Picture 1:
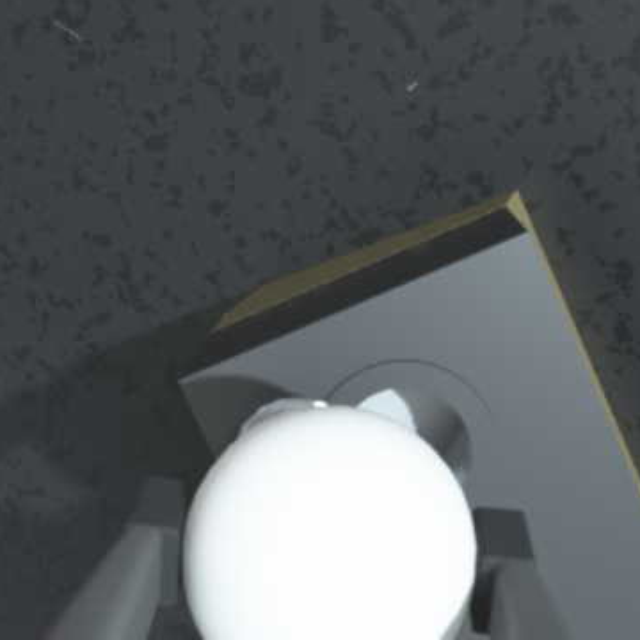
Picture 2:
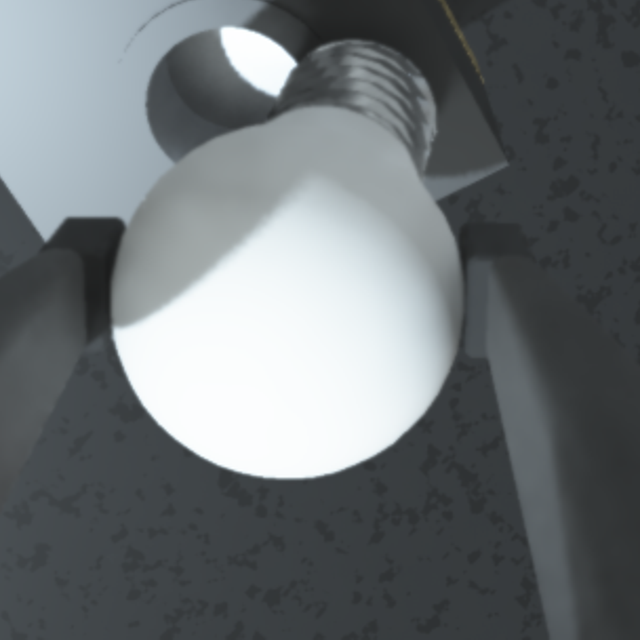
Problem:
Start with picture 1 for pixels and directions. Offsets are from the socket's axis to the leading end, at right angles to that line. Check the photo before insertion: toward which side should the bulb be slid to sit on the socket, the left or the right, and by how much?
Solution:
The right, 21.6 mm

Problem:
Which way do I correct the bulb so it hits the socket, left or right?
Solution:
right

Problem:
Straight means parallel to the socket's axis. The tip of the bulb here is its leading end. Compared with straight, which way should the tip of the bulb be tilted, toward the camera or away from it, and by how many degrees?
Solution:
Toward the camera, 7°

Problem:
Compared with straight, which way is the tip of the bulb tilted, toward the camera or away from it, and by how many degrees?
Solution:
Away from the camera, 7°

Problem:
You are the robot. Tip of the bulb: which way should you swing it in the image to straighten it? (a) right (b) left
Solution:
a

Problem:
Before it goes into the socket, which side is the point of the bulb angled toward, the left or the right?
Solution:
It's angled toward the left.

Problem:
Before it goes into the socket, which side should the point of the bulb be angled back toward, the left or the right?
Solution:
It should be angled back toward the right.
